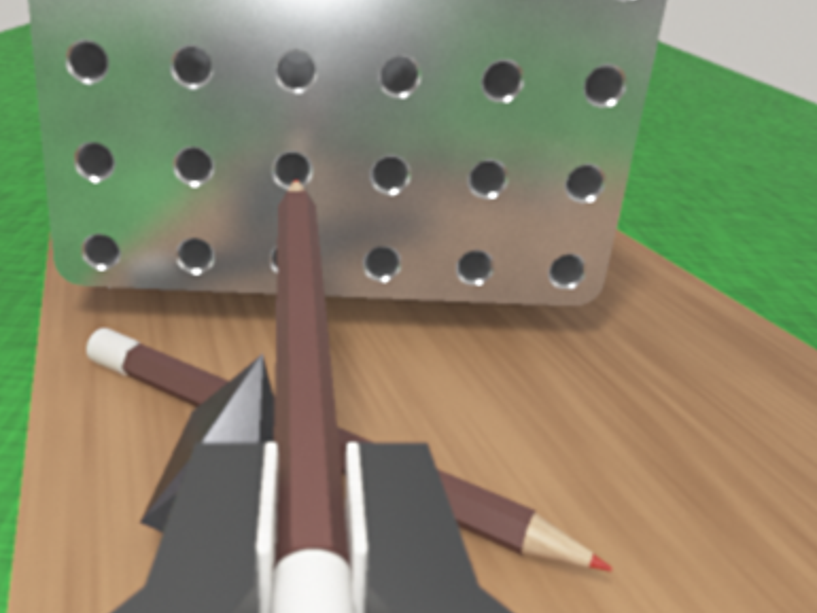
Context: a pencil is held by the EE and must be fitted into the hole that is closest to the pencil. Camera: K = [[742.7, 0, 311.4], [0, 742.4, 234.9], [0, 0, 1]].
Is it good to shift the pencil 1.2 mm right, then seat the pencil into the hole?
No. That move goes the wrong way. Tilt the pencil's rear end 2° left and 3° towards the camera, pivoting on its leading end. Move the pencil 1.2 mm left. Then slide it straight in.
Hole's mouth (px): [292, 170]
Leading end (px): [296, 181]
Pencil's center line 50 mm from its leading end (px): [299, 276]
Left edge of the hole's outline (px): [274, 168]
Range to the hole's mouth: 20.1 cm
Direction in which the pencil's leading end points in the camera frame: [-0.03, -0.44, 0.90]
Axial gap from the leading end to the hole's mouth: 9.2 mm
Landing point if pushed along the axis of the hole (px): [296, 170]
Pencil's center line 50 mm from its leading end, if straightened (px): [291, 264]
